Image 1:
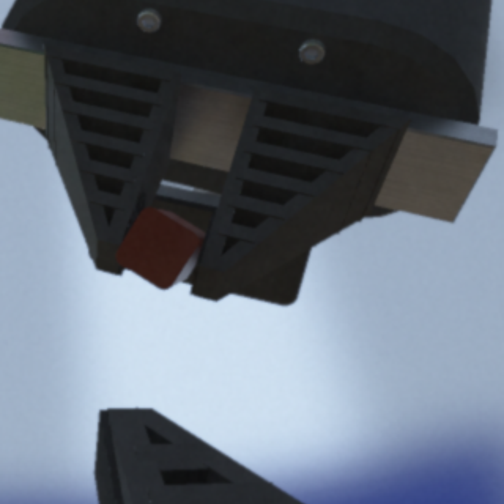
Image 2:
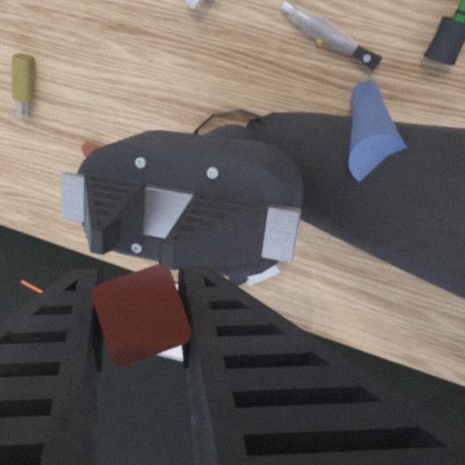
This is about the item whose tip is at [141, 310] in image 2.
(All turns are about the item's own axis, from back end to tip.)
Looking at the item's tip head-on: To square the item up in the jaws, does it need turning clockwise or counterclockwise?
Counterclockwise
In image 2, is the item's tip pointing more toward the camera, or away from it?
Away
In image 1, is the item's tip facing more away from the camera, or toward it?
Toward
